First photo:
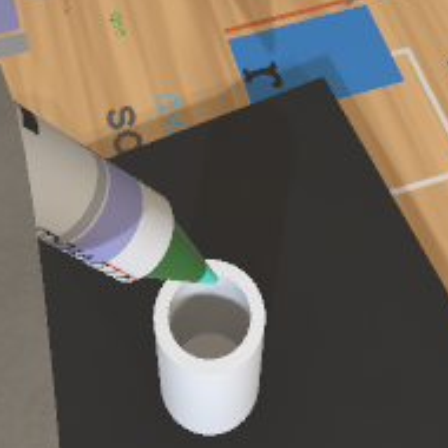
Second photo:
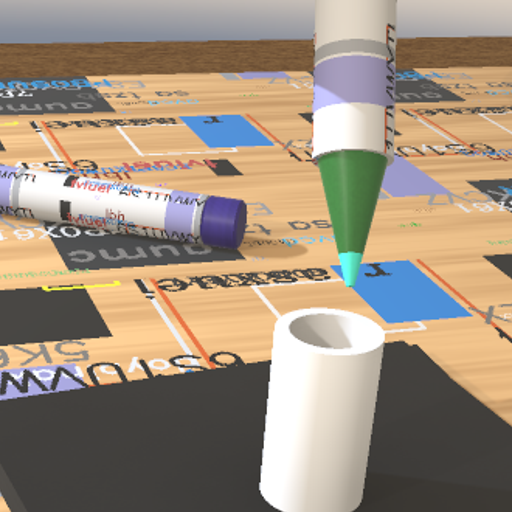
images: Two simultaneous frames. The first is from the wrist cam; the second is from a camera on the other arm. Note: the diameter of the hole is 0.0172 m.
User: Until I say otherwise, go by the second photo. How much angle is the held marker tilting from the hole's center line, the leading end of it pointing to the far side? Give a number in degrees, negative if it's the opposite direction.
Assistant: -33.6
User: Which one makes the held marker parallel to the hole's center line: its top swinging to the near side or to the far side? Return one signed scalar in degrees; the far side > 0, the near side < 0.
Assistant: -33.6
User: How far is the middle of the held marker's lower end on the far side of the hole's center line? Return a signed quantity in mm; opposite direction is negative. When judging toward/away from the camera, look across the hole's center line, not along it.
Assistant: -1
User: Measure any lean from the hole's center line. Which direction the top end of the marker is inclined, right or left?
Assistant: It is inclined to the left.
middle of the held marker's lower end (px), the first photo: [214, 280]
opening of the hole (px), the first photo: [209, 315]
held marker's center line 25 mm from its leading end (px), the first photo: [140, 236]
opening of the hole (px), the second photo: [329, 330]
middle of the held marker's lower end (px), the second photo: [350, 286]
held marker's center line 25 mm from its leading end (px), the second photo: [352, 166]
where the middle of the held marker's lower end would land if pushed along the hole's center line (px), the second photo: [344, 333]
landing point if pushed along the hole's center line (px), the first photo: [214, 300]
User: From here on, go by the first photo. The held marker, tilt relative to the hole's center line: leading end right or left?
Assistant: right
